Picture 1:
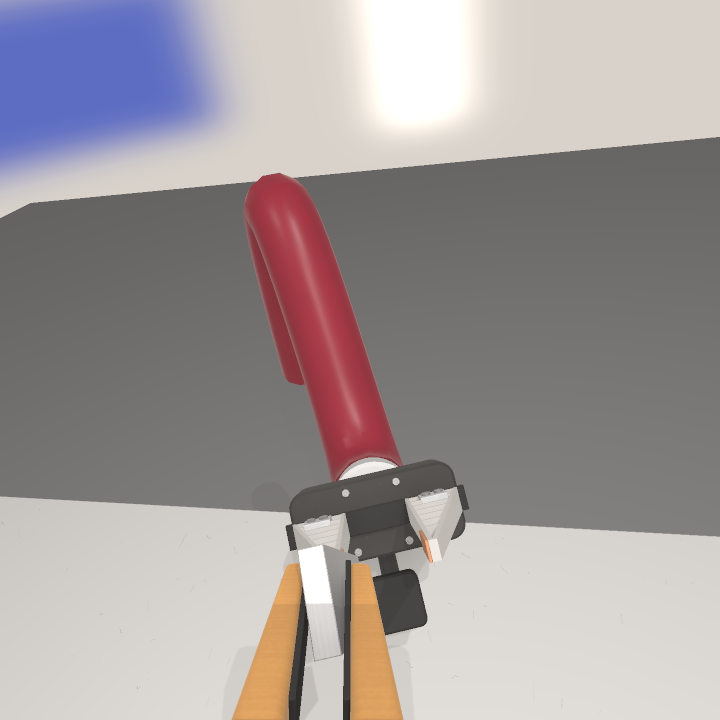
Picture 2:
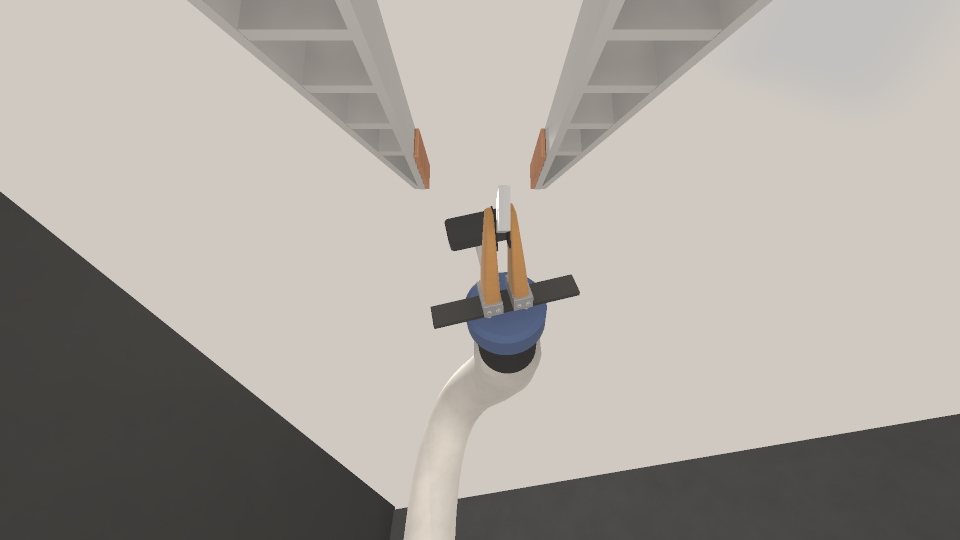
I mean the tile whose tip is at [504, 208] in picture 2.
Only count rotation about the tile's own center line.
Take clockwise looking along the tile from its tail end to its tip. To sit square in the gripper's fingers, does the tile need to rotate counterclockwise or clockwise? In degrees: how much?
12° clockwise
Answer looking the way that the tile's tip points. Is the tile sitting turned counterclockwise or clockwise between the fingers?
counterclockwise
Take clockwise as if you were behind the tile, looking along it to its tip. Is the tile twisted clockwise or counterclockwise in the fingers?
counterclockwise
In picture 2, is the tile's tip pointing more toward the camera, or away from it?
toward
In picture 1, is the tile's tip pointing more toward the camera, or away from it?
away
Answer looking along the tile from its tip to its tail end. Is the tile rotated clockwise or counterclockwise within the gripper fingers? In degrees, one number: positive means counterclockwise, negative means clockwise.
-12
